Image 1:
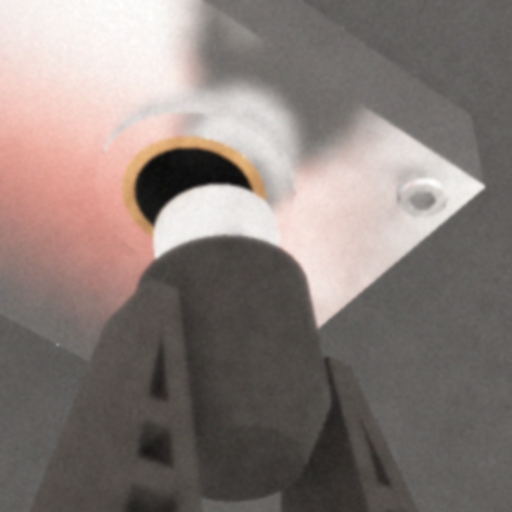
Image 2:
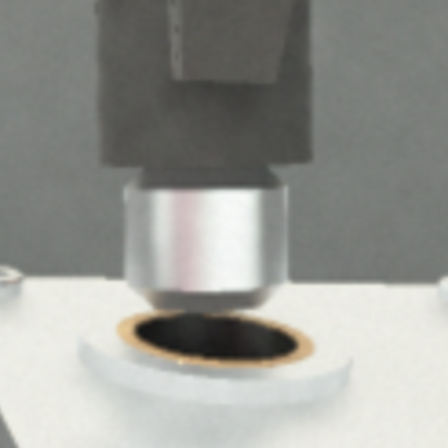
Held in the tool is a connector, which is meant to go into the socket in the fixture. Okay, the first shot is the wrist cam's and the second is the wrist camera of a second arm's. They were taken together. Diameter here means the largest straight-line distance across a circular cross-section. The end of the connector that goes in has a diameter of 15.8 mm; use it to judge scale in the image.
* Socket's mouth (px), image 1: (193, 196)
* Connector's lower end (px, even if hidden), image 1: (214, 219)
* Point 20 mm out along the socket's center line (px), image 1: (171, 302)
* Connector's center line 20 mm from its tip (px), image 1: (225, 336)
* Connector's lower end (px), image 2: (207, 305)
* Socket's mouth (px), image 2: (215, 337)
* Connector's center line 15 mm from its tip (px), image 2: (205, 152)
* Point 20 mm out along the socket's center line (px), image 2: (233, 133)
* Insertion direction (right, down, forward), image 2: [-0.07, 0.98, 0.20]
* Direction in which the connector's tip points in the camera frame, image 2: [0.02, 1.00, 0.05]
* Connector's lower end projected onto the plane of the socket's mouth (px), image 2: (205, 326)
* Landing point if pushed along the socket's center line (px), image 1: (216, 209)
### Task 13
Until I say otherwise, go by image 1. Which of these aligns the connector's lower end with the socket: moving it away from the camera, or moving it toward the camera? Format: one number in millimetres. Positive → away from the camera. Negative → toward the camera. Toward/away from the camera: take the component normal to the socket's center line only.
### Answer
-1
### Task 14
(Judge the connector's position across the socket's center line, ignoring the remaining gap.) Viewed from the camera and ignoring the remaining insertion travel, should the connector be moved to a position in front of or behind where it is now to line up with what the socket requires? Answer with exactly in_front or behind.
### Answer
in_front
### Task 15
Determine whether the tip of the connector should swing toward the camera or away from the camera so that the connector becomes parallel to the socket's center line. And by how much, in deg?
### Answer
1.3° away
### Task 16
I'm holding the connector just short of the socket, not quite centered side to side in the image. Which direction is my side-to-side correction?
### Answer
Leftward.
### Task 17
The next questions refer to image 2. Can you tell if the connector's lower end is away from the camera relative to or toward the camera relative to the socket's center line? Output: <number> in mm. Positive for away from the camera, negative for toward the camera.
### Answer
3
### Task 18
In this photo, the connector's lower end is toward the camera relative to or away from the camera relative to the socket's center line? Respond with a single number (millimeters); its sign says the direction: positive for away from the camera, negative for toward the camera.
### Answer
3
